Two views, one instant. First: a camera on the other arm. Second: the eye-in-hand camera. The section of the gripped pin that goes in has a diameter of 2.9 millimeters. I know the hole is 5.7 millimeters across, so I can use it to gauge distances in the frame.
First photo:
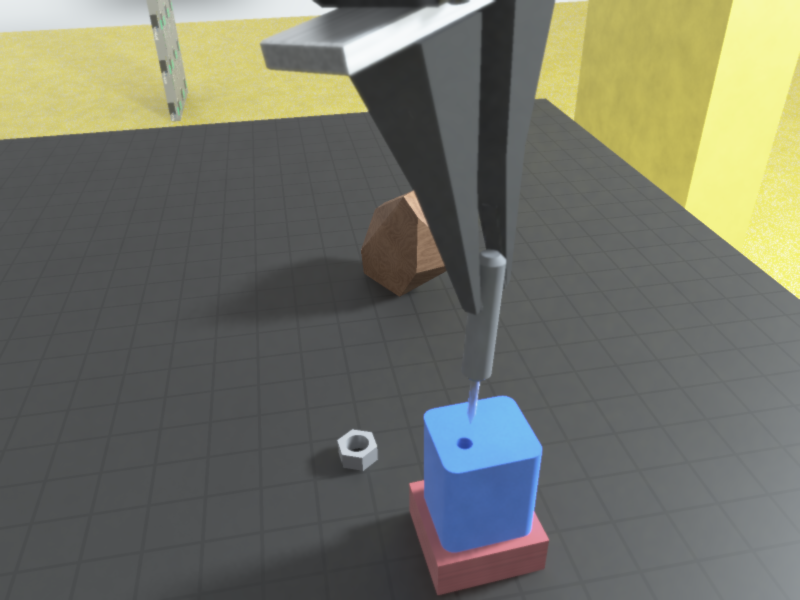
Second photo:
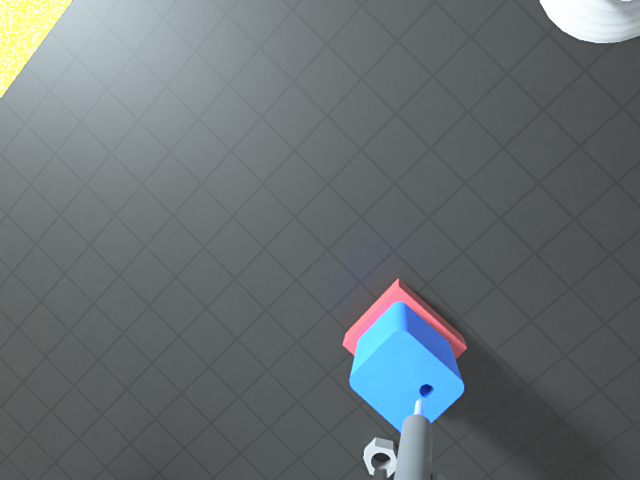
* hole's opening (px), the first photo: (464,443)
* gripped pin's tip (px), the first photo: (470,423)
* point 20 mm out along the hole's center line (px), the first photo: (466,399)
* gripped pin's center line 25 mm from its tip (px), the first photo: (477,362)
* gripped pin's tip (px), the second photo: (420,398)
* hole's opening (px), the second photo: (426,391)
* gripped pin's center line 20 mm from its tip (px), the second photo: (417,425)
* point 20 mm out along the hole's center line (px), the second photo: (430,417)
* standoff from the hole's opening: 7.3 mm
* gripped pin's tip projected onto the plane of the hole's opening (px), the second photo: (419,389)
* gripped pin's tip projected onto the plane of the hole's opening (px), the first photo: (469,439)

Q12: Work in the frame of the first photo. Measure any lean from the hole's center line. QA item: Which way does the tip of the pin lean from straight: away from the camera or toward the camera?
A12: The tip leans 5° toward the camera.

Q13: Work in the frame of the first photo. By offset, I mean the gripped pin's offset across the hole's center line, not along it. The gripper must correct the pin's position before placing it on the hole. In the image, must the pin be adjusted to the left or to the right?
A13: To the left

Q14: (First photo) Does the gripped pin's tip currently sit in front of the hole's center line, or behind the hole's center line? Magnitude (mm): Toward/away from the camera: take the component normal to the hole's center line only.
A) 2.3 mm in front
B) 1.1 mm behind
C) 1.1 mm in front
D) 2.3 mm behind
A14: D

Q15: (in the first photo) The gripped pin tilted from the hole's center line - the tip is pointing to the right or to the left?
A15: left

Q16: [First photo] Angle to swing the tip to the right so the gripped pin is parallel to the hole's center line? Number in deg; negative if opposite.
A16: 3
